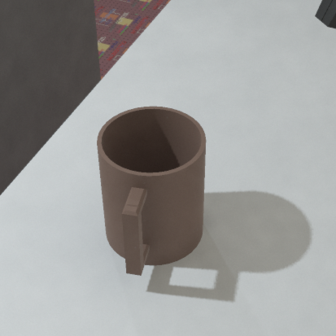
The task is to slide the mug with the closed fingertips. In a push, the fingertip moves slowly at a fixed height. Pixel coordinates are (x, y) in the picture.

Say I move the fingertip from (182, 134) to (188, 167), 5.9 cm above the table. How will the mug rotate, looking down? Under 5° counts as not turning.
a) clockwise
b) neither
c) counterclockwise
a
